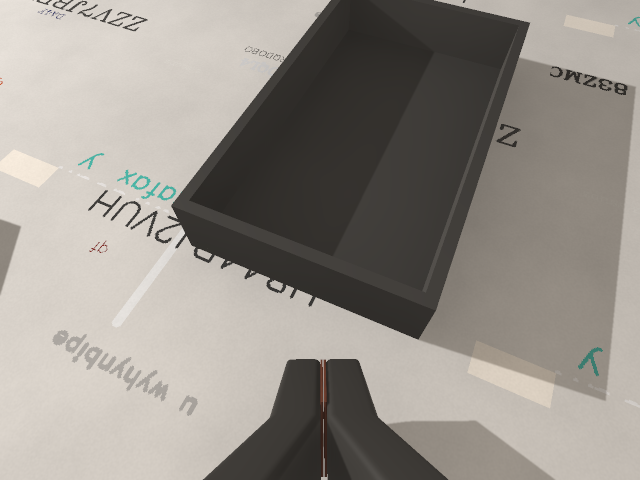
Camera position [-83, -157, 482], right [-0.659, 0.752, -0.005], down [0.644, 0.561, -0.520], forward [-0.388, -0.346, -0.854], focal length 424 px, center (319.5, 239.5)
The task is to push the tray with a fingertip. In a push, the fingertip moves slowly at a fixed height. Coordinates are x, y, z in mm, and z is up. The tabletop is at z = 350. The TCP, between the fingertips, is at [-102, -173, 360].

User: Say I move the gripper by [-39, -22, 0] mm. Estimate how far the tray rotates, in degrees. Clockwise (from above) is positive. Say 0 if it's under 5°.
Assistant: 0

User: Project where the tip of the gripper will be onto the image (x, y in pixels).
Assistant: [350, 255]

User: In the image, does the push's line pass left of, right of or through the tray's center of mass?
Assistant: Through it
